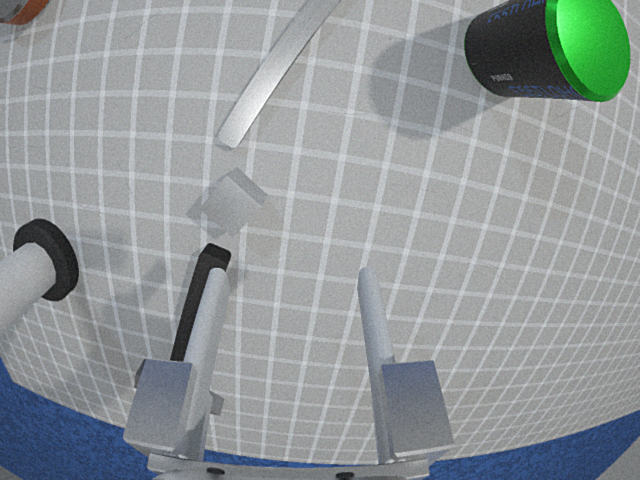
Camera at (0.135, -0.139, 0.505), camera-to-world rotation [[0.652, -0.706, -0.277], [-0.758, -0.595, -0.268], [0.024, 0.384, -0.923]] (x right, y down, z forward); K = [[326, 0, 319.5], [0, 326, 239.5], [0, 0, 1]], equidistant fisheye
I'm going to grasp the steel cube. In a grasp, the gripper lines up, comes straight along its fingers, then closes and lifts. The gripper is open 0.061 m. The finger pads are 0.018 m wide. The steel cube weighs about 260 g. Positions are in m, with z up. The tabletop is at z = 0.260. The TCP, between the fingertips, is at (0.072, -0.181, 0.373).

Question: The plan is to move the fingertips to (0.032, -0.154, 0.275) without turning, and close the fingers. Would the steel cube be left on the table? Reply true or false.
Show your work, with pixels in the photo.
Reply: Open fingertips: (202, 232) and (278, 231)
Their height above the table: 0.015 m
Way in: clear.
The fingers overlap it by 0.016 m from their tips.
They meet a corner or a slope.
That's too steep for friction to hold.
Answer: true

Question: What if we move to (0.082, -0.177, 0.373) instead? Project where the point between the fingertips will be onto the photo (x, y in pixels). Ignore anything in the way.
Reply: (299, 260)

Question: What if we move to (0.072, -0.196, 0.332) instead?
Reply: (315, 260)
